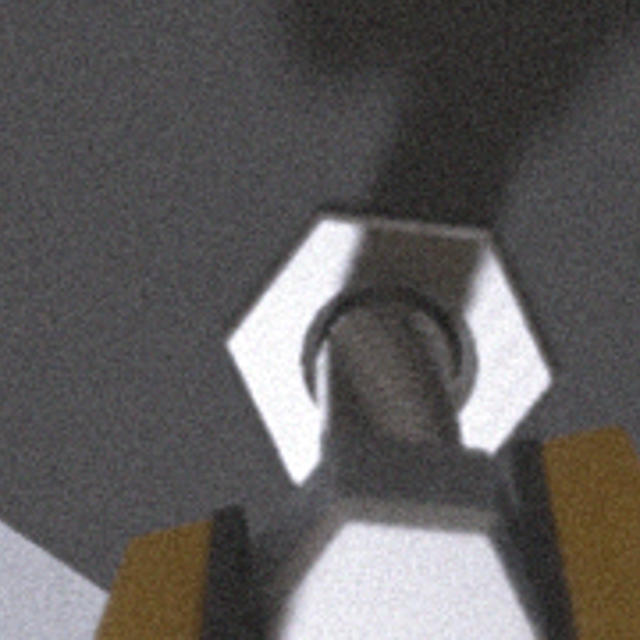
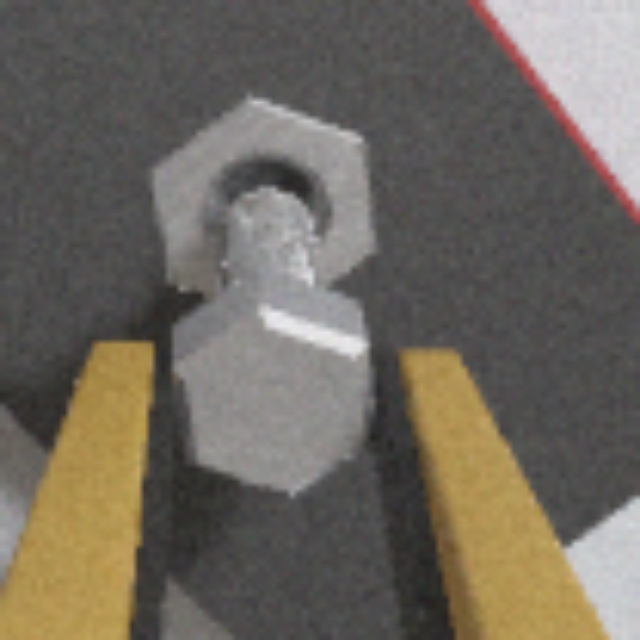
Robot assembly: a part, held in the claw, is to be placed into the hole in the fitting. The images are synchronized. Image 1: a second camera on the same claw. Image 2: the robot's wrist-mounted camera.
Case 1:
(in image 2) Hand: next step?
Tilt the part's back end 3 degrees to the right, pivoting on its tip. Move the part 0.8 mm nearer to the camera. Then push it straight in.
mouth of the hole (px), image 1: (389, 361)
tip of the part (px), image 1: (385, 362)
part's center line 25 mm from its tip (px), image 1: (401, 604)
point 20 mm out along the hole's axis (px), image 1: (383, 555)
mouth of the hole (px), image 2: (265, 214)
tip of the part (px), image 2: (266, 232)
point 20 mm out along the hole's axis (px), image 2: (287, 323)
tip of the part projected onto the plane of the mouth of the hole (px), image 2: (264, 224)
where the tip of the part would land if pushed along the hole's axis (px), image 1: (386, 348)
